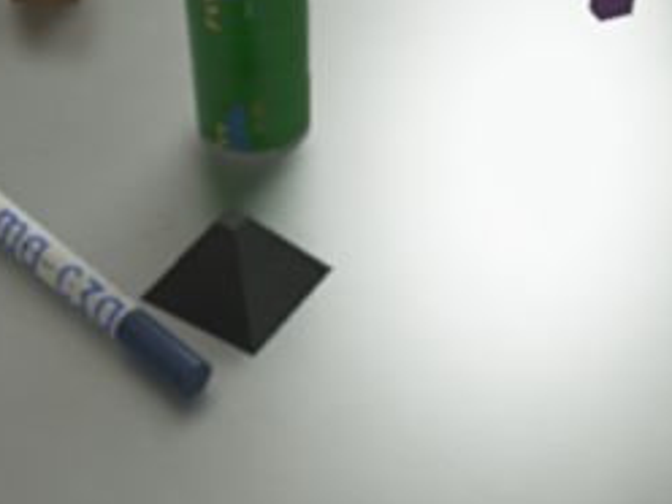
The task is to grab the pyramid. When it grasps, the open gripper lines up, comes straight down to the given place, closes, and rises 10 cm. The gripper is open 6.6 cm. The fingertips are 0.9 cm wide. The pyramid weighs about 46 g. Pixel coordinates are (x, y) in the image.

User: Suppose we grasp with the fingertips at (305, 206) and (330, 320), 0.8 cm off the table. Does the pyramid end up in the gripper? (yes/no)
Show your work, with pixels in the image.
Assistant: Way in: clear.
The fingers overlap it by 0.5 cm from their tips.
They meet a corner or a slope.
That's too steep for friction to hold.
Answer: no
